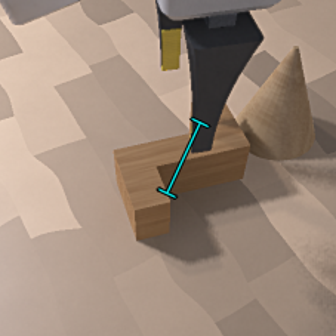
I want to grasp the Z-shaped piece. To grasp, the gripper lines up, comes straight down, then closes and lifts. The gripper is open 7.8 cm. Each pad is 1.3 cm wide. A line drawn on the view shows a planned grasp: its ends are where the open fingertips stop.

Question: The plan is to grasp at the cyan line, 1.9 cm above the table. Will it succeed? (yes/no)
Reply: no
